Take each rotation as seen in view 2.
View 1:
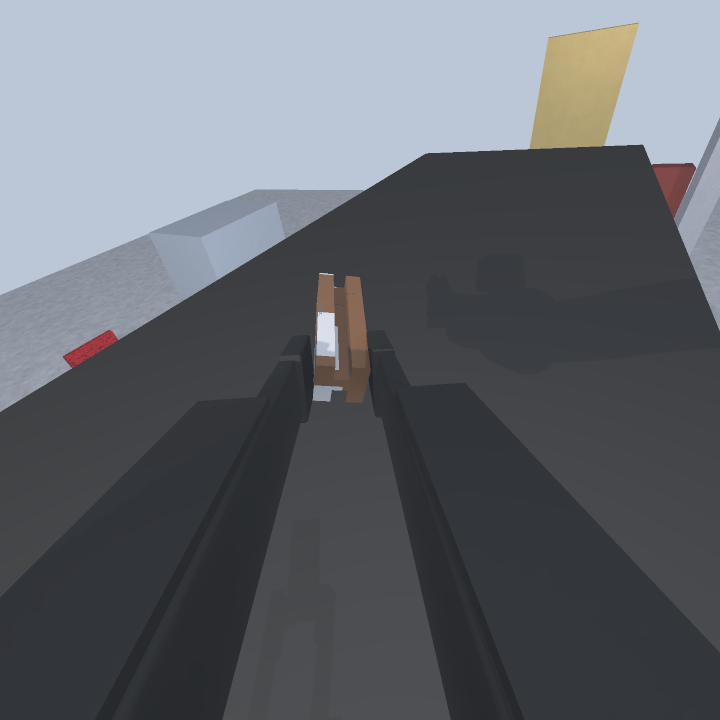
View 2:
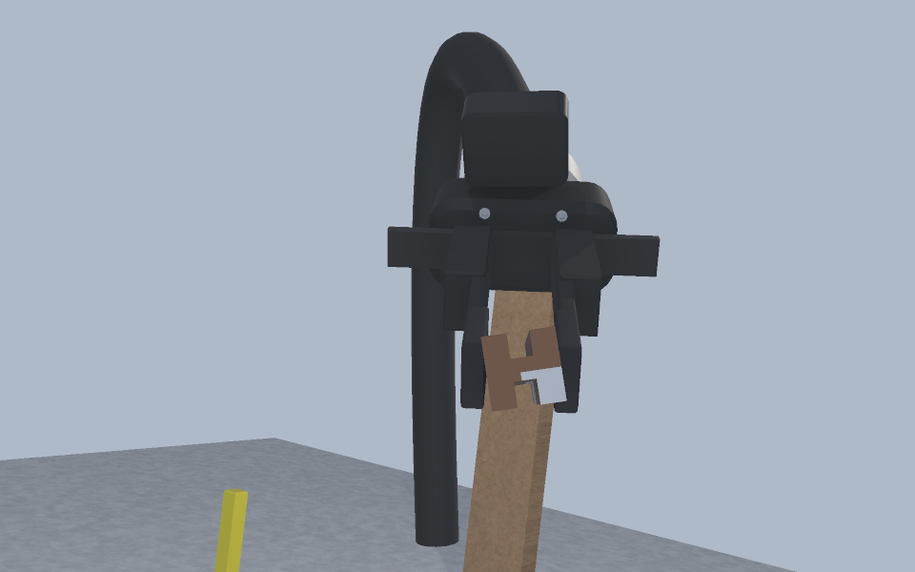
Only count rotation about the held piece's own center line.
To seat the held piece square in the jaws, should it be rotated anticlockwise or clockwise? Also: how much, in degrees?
clockwise, 11°
